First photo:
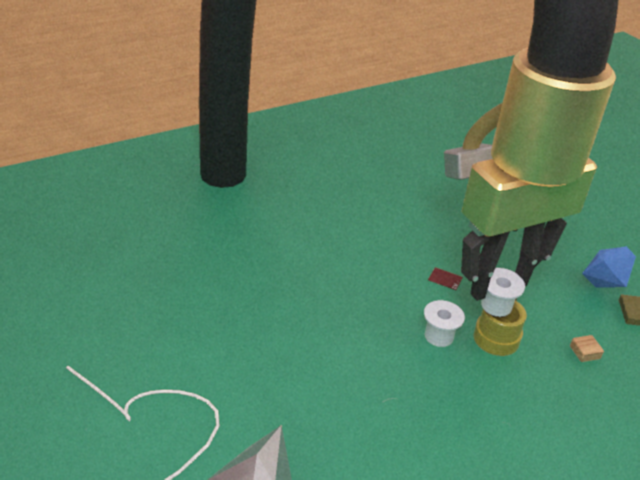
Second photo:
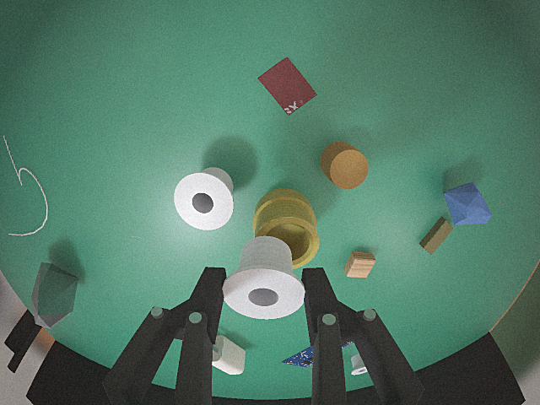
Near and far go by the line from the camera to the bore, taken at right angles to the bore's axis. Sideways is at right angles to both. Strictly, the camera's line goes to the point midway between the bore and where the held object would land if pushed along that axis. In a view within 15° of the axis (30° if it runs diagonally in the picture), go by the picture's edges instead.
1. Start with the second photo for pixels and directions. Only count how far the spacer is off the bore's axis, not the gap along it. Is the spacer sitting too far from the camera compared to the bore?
No

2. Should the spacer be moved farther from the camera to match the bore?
Yes

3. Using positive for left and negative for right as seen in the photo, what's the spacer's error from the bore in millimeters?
+11.1 mm
